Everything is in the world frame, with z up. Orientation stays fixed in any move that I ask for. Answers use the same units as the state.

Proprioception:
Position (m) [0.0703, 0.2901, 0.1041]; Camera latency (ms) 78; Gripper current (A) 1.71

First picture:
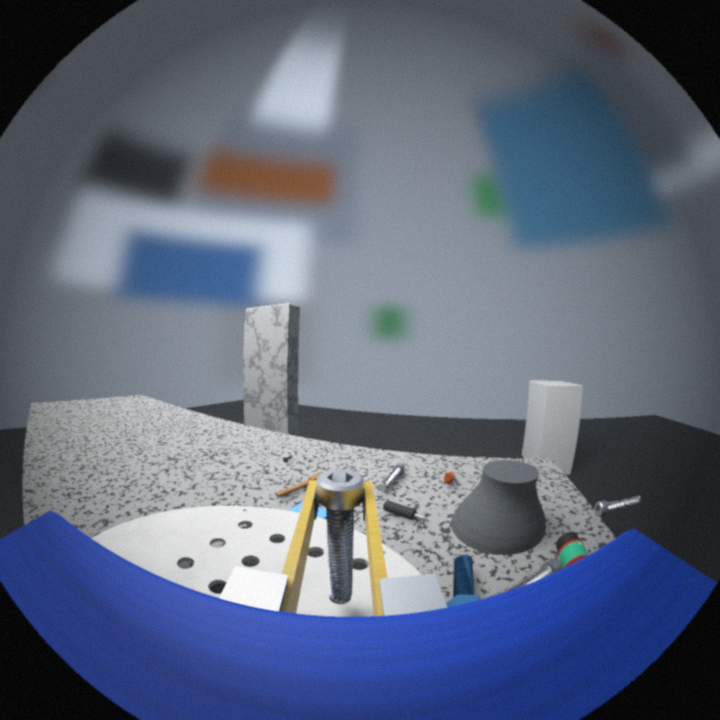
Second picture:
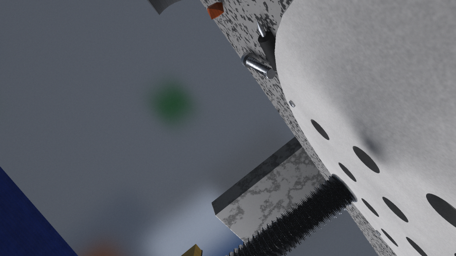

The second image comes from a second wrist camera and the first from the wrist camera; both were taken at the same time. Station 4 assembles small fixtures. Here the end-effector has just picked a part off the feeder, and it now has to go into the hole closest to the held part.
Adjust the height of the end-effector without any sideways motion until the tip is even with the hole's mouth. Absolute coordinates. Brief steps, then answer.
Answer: Now at [0.0703, 0.2901, 0.1041]
Move by [0.0000, 0.0000, -0.0134]
x: 0.0703 + 0.0000 = 0.0703
y: 0.2901 + 0.0000 = 0.2901
z: 0.1041 - 0.0134 = 0.0907
So: [0.0703, 0.2901, 0.0907]
